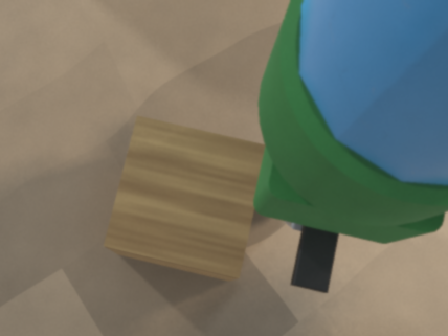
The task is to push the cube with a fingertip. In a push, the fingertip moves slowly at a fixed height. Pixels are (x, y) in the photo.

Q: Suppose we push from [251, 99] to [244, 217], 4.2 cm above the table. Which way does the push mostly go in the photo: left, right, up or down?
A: down

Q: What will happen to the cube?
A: It slides, and turns clockwise by about 45° (seen from above).
